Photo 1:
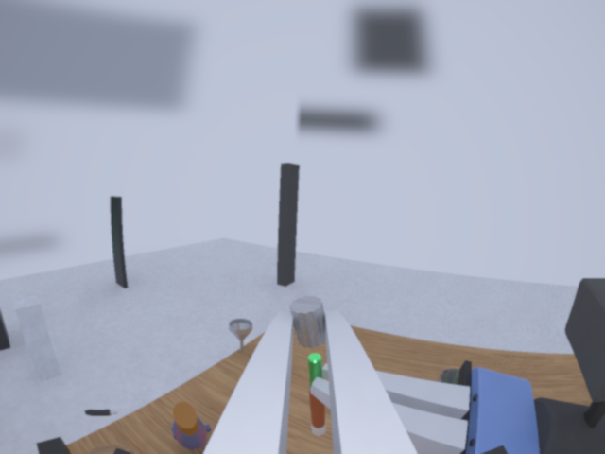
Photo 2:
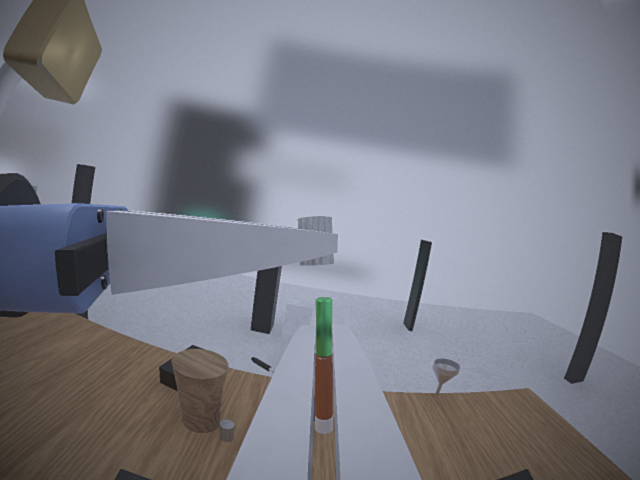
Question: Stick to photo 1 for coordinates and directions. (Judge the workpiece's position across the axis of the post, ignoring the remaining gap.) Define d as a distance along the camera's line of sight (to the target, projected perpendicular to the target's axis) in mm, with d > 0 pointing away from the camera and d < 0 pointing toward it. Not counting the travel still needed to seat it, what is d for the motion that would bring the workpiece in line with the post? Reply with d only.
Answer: 4
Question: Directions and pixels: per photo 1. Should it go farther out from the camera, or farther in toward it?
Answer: Farther out from the camera, 4 mm.
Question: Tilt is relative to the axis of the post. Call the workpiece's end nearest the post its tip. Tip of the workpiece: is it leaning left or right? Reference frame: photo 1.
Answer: Right.
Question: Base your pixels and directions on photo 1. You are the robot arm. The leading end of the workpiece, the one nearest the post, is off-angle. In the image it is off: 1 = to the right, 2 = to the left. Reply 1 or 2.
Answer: 1
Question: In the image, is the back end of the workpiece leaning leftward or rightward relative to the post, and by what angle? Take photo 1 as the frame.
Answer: Leftward, 6°
